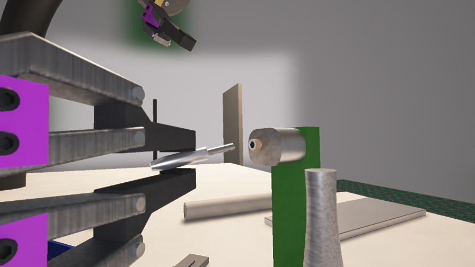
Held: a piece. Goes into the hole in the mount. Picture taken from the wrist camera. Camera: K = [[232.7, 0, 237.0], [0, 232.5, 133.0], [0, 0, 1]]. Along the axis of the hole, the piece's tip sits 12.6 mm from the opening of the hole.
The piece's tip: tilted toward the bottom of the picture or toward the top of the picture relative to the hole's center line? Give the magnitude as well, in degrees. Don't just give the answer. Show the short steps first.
Tip at (233, 146)
30 mm back along its center line: (185, 158)
If it were straight, that would be at (186, 147)
The difference has a component of 10.7 px toward the bottom of the picture
At about 1.86 px/mm, that's 10.7 / 1.86 = 5.8 mm
Its rear end leans asin(5.8 / 30) = 11° that way, so its tip points toward the top of the picture
=> up, 11°
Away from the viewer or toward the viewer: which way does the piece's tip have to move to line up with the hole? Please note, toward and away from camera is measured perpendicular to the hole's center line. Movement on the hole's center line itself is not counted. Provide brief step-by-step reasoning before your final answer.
Tip at (233, 146), hole at (252, 144)
Gap along the axis ≈ 12.6 mm
Pushed straight in, it lands at (250, 145)
Its miss has a component of 2.0 px away from the viewer
Scale that way ≈ 0.97 px/mm
Offset = 2.0 / 0.97 = 2.1 mm
=> toward
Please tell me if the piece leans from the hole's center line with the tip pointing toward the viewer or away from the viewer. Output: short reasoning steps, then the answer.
If it were straight, the piece would be seen about 57° from end-on
It's seen about 64° from end-on
Its rear end leans 64 - 57 = 7° away from the viewer, so its tip points toward the viewer
=> toward
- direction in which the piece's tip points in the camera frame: [0.87, -0.19, 0.46]
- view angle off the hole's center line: 52°
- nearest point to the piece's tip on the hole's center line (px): (235, 145)
